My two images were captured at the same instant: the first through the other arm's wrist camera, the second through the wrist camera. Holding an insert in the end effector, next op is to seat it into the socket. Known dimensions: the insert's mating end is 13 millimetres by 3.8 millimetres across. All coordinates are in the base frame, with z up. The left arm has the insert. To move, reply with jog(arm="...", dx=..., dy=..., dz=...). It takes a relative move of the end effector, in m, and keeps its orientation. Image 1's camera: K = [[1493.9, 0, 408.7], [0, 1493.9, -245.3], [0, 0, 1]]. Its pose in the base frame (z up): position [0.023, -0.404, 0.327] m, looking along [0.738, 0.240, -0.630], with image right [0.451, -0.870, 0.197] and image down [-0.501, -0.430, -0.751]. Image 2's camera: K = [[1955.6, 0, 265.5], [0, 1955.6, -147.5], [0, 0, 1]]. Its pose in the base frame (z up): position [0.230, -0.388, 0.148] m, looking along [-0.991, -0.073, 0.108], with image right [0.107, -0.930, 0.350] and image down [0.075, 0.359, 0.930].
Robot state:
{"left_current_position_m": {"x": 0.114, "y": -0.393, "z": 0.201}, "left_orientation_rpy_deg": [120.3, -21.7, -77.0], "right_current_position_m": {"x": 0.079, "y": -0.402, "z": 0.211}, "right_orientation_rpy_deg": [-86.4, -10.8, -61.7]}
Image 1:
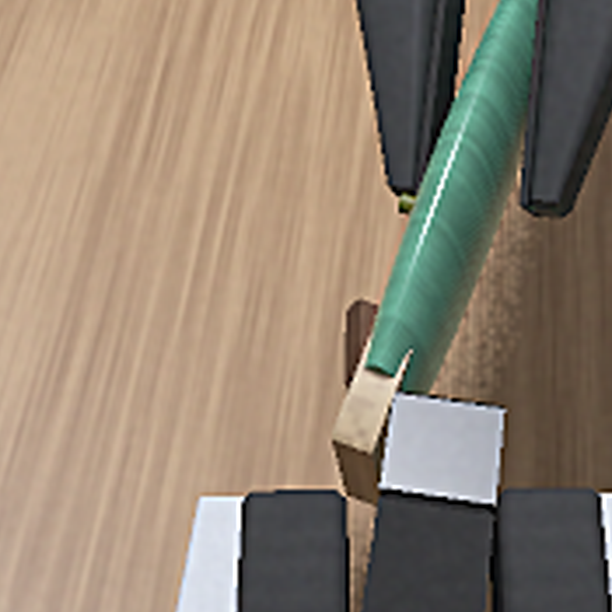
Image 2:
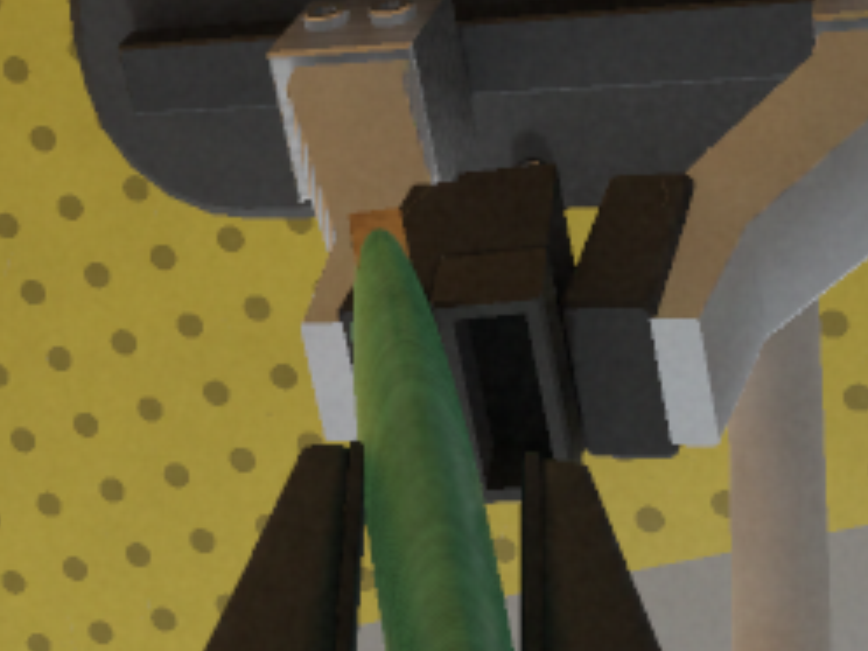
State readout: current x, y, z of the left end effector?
{"x": 0.114, "y": -0.393, "z": 0.201}
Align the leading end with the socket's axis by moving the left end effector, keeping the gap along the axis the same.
jog(arm="left", dx=0.001, dy=-0.005, dz=0.012)
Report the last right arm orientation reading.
[-86.4, -10.8, -61.7]
